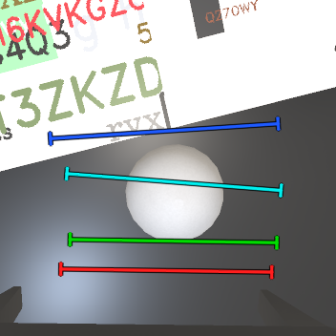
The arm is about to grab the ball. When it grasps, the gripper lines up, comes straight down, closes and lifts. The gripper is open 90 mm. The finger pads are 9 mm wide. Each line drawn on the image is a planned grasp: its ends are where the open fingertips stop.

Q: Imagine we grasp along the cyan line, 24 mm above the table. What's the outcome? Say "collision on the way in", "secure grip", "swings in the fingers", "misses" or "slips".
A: secure grip
